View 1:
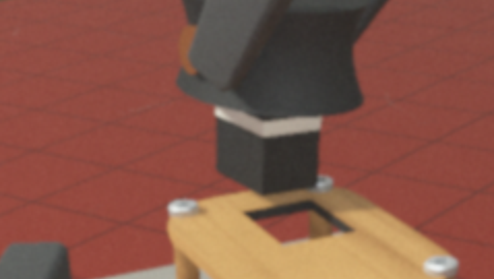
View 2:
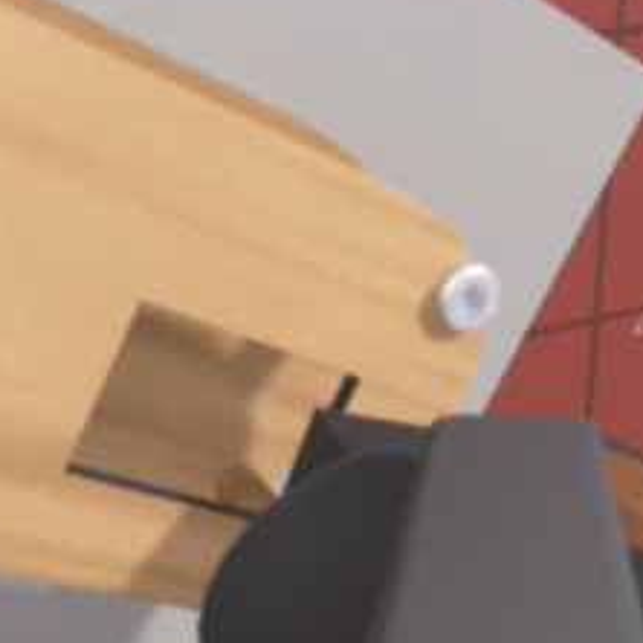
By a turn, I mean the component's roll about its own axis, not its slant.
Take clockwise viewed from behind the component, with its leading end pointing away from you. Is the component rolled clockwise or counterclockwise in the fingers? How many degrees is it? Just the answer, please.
26° clockwise
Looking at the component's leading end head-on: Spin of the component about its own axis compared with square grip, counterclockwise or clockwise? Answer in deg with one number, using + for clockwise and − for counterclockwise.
-26
